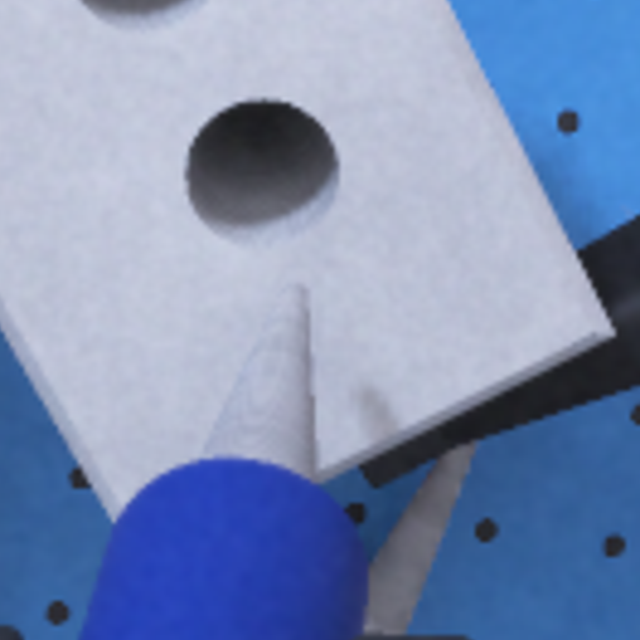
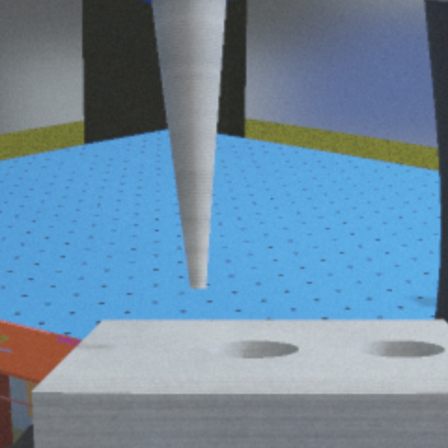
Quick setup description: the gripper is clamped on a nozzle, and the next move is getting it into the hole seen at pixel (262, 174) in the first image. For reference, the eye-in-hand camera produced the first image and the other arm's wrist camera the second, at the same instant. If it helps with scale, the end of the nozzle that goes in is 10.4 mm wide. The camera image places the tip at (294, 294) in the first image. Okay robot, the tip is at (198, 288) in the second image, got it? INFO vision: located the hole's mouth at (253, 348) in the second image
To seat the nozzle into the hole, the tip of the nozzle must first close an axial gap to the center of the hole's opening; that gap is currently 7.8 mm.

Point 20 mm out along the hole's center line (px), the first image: (271, 250)

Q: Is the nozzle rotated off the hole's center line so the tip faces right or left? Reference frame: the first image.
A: Right

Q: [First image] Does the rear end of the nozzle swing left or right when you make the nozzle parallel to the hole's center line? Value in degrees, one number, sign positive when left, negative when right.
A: -8

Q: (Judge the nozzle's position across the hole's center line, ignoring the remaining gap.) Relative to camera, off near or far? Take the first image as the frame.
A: Far

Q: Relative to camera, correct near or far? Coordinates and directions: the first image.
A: Near
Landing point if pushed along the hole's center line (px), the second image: (198, 346)
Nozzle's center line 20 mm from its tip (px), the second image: (192, 137)
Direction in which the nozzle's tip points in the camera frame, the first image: [0.14, -0.37, 0.92]
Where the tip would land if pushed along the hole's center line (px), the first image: (290, 263)

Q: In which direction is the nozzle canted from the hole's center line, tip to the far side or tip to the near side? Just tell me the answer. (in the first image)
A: Near side

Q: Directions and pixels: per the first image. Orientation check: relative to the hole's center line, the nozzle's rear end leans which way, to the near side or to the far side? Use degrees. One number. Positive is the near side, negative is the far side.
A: -6

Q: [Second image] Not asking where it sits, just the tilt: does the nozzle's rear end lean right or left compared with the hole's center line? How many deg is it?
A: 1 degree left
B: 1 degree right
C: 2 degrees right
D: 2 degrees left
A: D

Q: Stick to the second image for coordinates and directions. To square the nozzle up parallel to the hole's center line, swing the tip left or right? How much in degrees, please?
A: Left, 2 degrees
